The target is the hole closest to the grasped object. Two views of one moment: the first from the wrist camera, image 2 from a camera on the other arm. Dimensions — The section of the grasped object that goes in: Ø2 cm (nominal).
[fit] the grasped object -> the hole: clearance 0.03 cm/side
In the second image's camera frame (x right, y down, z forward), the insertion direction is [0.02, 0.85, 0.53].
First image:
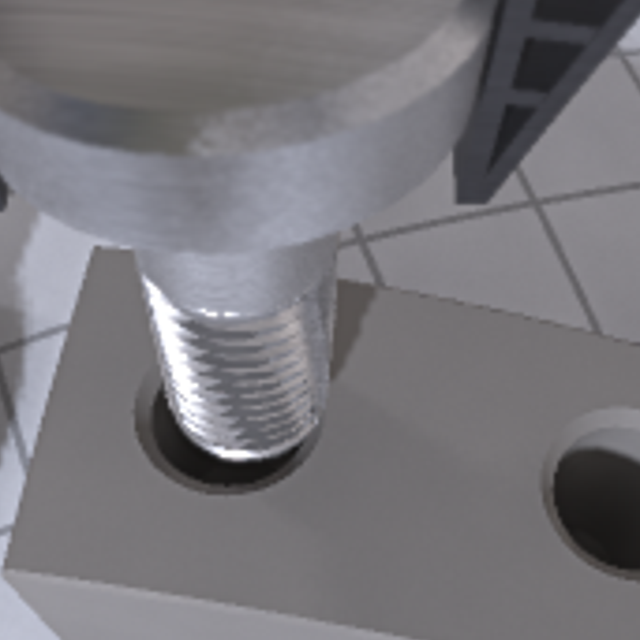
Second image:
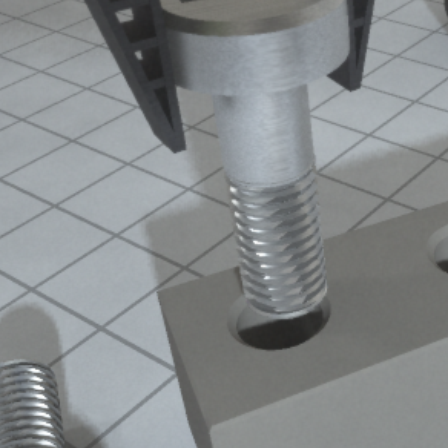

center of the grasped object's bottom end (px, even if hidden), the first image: [248, 392]
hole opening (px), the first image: [229, 408]
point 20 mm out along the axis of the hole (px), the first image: [219, 337]
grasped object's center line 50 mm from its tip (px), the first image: [229, 155]
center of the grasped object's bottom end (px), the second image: [286, 293]
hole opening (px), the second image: [279, 313]
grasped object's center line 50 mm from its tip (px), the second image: [262, 108]
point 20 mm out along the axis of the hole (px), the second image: [269, 247]
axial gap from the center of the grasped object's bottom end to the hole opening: 4.8 mm
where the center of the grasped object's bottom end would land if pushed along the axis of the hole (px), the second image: [288, 308]
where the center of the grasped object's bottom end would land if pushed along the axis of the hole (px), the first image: [249, 407]
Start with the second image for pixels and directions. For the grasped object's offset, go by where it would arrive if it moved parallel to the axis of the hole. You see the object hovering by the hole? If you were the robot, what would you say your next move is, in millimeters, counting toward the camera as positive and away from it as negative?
+1.2 mm
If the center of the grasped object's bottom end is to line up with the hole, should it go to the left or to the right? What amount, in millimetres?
left, 2.4 mm
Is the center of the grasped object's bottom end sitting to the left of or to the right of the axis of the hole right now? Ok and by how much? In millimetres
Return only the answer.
right, 2.4 mm
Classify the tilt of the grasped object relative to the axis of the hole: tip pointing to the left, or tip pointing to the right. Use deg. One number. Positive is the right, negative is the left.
0
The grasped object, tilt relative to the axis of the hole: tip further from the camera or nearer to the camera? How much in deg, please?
0 degrees
